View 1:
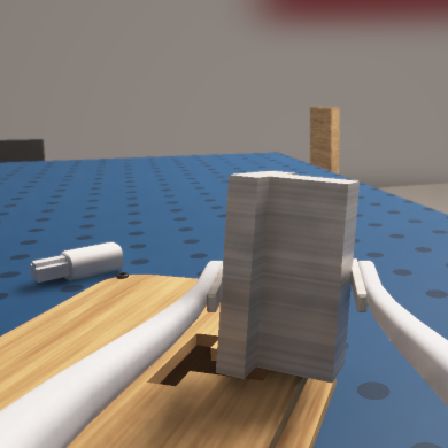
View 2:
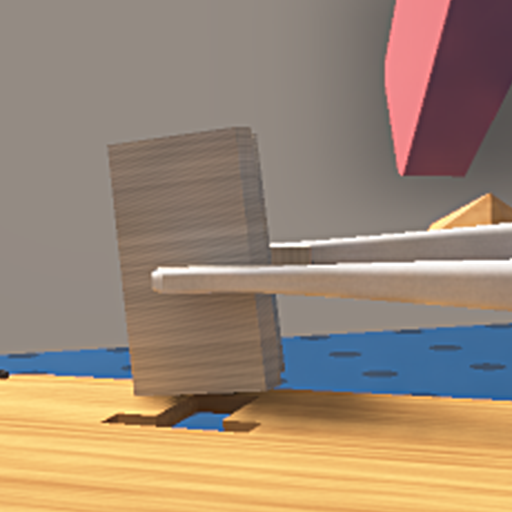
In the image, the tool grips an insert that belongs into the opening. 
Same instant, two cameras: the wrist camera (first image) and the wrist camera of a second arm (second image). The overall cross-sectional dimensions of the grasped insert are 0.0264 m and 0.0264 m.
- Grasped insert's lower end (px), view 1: (287, 362)
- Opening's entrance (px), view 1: (221, 361)
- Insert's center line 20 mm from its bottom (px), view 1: (293, 283)
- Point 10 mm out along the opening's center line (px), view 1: (220, 324)
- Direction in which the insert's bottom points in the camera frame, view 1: [-0.08, 1.00, 0.06]
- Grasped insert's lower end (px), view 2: (229, 382)
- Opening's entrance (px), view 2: (200, 410)
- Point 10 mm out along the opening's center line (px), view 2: (198, 353)
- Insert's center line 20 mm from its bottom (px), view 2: (216, 275)
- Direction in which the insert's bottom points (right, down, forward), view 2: [0.11, 0.99, -0.13]
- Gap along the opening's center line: 1.4 mm
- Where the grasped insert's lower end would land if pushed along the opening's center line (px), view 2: (229, 390)
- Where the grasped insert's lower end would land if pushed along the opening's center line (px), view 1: (287, 367)
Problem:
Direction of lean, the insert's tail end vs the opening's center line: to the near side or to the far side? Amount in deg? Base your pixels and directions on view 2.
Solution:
5 degrees to the far side
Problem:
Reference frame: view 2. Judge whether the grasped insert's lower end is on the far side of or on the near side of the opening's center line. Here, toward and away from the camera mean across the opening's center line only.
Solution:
Far side
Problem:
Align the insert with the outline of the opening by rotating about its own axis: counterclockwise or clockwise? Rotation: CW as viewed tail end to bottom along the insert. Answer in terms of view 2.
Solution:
Counterclockwise
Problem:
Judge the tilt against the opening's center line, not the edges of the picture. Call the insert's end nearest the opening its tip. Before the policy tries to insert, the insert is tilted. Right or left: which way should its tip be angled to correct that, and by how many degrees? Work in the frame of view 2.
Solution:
Left, 4 degrees
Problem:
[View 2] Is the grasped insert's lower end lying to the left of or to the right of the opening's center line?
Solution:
Right
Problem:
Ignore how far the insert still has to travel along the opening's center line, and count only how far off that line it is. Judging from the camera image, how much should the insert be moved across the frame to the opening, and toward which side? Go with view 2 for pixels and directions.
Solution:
5.3 mm toward the left
